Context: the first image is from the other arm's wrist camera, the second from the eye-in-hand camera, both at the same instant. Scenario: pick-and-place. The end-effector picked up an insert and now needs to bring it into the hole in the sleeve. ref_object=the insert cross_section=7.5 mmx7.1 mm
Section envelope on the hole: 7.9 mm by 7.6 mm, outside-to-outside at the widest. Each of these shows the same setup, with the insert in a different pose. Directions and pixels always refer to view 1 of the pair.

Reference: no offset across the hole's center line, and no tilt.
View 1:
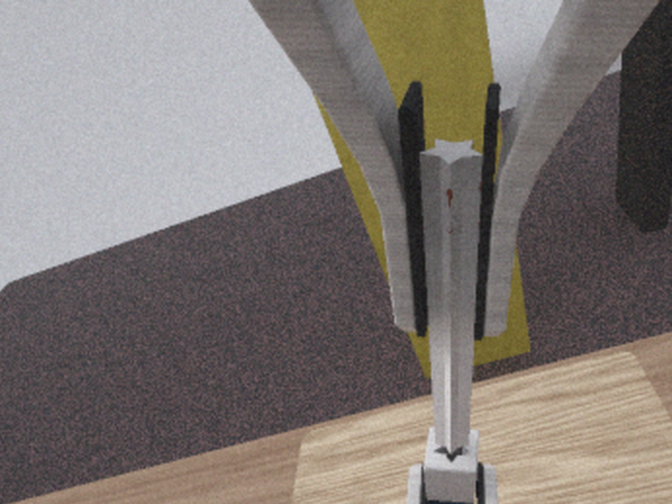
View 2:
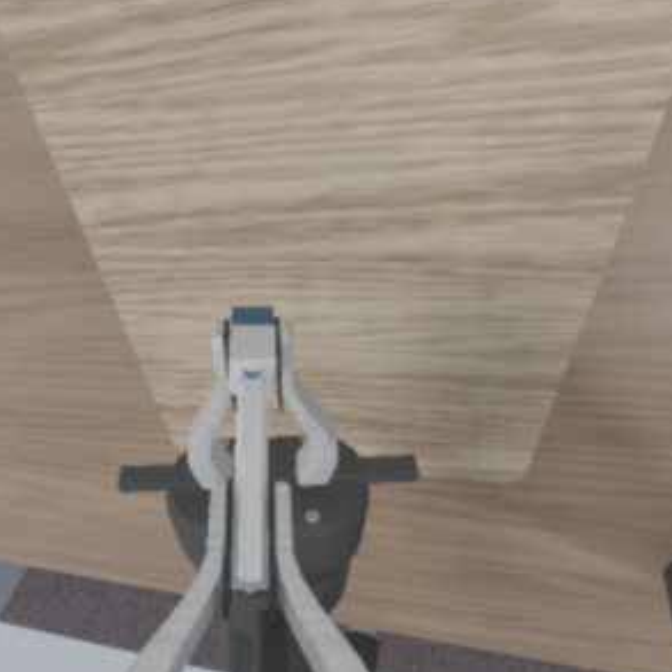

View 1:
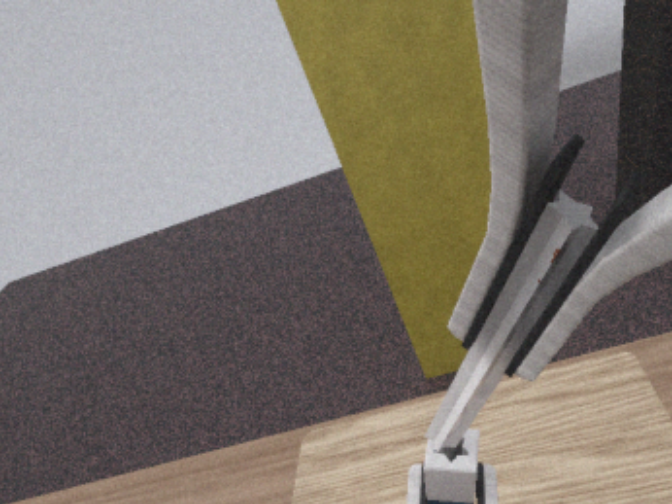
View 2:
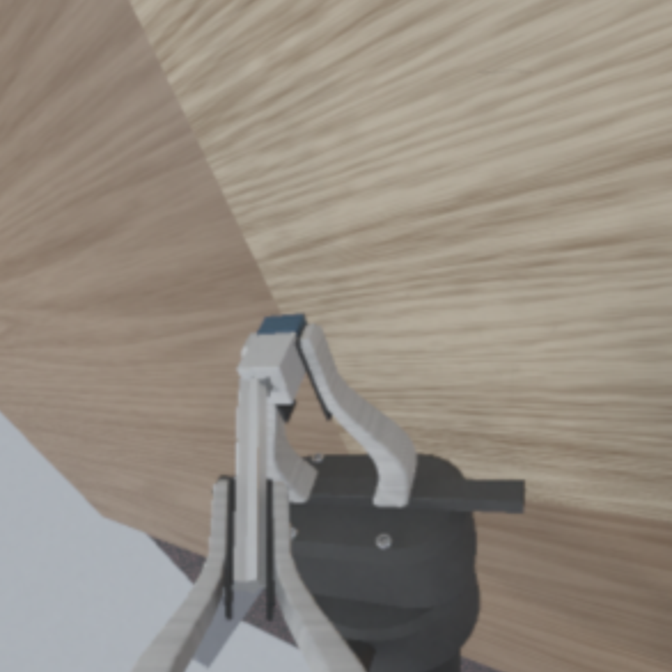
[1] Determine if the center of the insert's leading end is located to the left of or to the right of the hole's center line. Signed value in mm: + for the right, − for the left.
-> -2.5
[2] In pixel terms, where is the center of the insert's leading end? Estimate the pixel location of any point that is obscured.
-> (441, 437)
